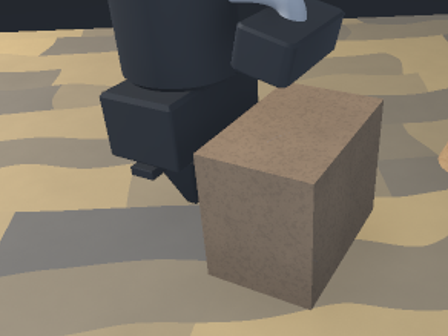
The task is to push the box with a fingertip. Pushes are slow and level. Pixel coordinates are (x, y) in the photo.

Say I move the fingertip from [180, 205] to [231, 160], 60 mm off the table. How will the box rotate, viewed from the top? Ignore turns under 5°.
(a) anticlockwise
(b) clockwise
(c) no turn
b
